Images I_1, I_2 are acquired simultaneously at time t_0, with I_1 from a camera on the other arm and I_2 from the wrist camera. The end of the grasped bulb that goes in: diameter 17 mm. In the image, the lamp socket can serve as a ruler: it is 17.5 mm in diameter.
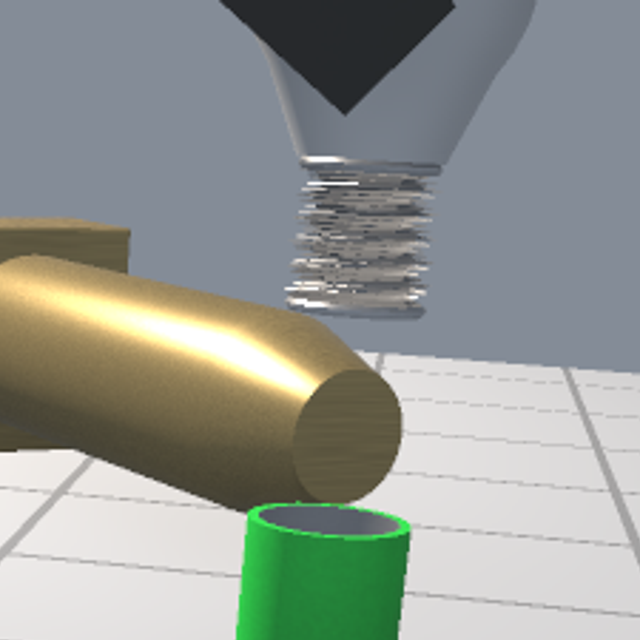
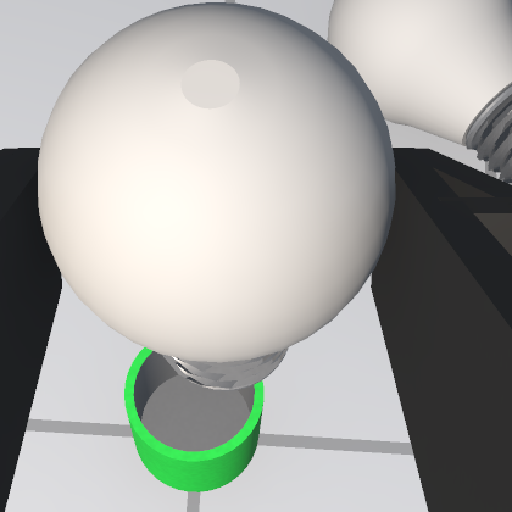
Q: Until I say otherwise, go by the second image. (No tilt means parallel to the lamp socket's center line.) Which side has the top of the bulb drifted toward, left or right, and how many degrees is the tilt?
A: Left, 1.7°

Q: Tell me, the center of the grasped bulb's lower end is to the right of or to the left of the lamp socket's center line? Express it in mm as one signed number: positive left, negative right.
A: -4.3

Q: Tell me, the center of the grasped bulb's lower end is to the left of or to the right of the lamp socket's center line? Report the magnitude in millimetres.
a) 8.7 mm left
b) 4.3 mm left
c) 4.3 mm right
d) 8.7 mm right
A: c
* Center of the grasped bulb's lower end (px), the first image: (354, 312)
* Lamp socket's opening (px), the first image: (329, 520)
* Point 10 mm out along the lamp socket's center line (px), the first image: (338, 438)
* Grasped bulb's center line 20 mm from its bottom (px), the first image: (374, 131)
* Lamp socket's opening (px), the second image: (194, 391)
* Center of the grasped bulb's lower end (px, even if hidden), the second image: (225, 328)
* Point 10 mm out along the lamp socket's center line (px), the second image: (192, 369)
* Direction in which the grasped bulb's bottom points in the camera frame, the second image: [0.03, 0.45, 0.89]
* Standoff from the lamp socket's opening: 25.4 mm
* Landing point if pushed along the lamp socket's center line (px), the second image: (223, 391)
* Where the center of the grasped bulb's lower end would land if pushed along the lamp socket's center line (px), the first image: (330, 527)
